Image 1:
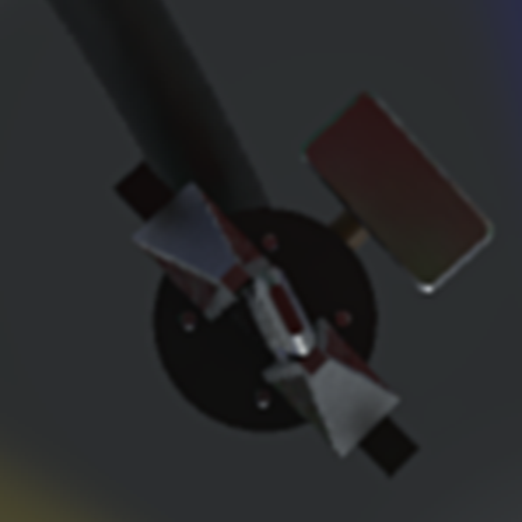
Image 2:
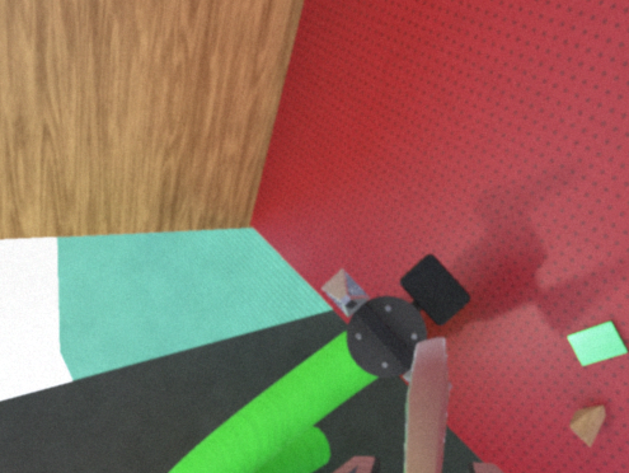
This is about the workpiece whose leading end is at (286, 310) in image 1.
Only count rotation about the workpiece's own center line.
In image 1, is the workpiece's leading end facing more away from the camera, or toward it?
toward

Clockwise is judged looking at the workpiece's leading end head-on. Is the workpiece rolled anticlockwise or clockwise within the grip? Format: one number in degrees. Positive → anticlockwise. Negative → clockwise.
-17

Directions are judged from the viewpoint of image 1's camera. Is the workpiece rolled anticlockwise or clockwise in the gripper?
clockwise
